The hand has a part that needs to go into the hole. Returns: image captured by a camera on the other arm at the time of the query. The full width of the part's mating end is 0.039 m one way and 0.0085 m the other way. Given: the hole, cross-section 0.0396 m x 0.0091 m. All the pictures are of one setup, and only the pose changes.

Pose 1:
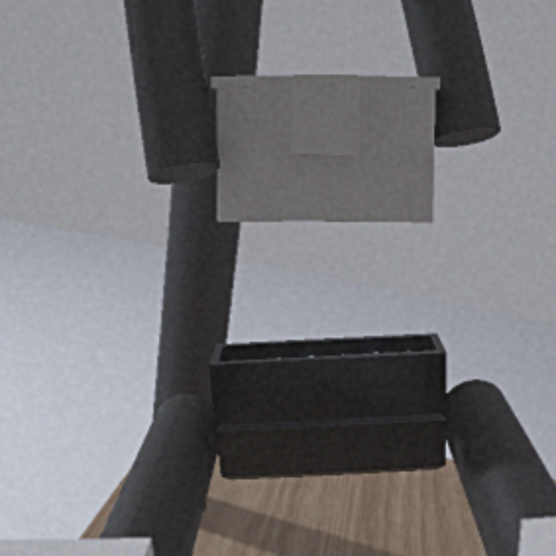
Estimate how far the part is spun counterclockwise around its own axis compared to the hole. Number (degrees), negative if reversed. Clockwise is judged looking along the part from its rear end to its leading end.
0
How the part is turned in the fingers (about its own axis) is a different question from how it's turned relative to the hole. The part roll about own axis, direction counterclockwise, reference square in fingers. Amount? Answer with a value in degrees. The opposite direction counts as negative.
-11
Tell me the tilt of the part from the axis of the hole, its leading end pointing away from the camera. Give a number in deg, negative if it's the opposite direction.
-5
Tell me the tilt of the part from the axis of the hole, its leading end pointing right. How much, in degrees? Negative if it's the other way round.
-3
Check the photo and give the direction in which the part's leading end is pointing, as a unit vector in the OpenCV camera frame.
[0.00, 0.96, 0.26]

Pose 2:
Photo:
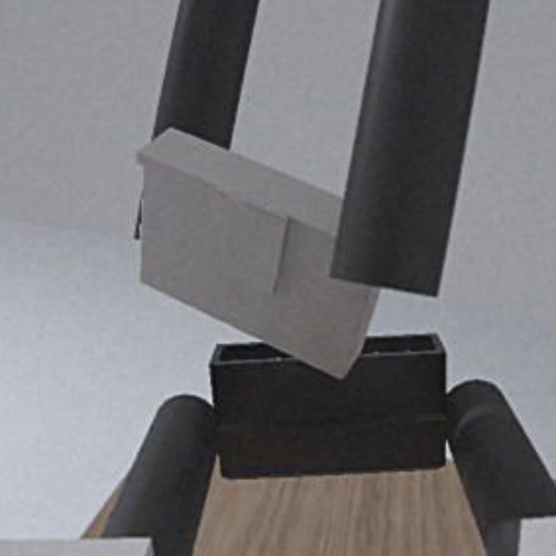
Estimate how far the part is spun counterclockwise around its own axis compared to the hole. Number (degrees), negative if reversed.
-24
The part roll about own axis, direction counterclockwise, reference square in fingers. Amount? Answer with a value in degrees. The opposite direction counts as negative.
+23
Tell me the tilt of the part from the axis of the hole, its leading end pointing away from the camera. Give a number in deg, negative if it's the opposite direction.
+29
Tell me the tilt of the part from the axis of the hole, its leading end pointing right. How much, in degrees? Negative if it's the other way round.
-11
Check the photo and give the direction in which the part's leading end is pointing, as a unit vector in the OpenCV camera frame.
[-0.17, 0.64, 0.75]

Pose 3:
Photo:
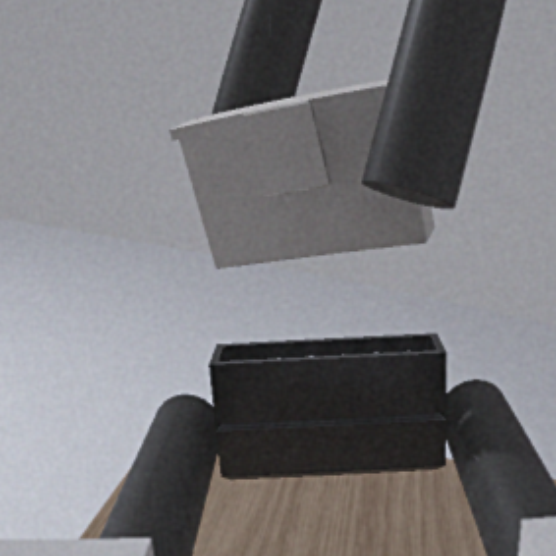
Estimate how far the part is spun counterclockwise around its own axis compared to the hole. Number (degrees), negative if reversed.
-19
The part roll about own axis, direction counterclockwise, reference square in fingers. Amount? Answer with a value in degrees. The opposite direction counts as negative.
+32
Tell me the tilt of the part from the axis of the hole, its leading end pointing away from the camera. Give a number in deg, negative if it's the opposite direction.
+6
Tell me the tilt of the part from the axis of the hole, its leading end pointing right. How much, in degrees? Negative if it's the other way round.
+10
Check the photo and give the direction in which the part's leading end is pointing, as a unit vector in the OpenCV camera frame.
[0.23, 0.87, 0.43]

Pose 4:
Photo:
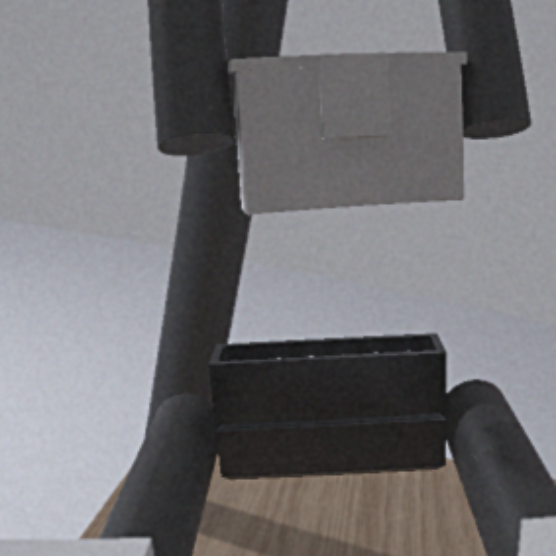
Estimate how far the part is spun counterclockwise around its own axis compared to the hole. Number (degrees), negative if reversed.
+10
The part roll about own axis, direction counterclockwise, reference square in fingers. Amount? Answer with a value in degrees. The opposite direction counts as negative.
0
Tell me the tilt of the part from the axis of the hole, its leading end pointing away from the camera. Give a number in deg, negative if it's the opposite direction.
0
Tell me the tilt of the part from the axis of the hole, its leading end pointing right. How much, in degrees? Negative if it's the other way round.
0
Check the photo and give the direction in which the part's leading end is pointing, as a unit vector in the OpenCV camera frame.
[0.05, 0.93, 0.35]

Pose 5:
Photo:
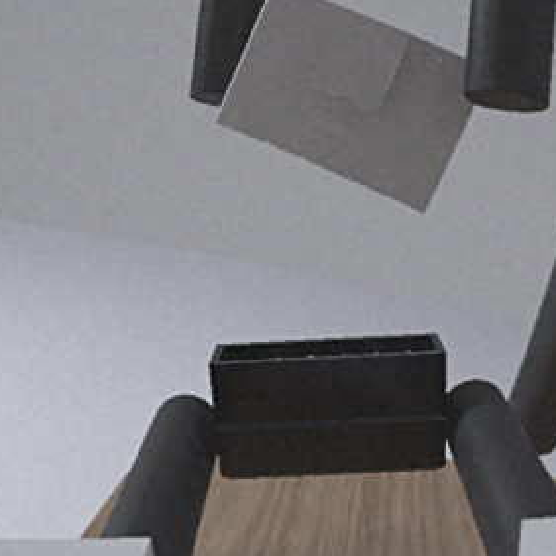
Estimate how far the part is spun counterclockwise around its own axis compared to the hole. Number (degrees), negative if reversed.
-11
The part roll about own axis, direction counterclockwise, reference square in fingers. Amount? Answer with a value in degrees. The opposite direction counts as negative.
+22
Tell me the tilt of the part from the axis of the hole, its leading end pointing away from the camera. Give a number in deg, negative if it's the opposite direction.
0
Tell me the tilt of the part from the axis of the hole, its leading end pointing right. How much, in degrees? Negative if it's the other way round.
-26
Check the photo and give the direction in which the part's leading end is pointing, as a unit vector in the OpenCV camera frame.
[-0.39, 0.86, 0.32]

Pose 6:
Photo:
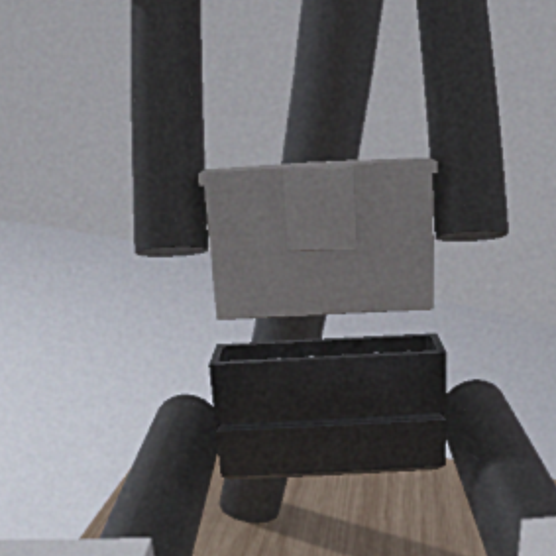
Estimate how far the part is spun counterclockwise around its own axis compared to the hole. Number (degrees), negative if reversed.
0
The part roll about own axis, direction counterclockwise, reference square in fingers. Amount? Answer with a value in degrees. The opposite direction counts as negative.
0
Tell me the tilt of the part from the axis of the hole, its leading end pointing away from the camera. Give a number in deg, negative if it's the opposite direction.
0
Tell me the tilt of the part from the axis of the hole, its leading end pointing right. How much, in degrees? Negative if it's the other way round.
0
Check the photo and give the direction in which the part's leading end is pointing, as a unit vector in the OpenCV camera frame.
[0.05, 0.93, 0.35]

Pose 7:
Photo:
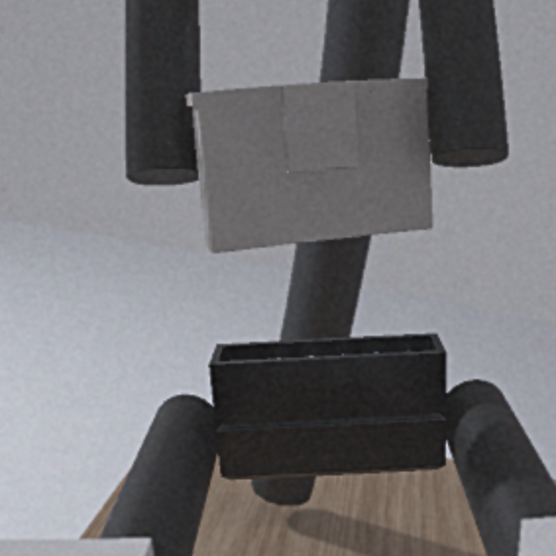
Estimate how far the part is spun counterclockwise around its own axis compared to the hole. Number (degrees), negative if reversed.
+15
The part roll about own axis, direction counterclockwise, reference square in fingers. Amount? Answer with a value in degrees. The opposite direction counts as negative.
+18
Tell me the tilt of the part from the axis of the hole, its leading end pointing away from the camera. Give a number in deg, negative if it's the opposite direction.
0
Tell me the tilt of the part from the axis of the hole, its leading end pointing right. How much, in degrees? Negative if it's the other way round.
+1
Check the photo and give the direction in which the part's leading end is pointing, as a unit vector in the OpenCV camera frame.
[0.07, 0.93, 0.36]
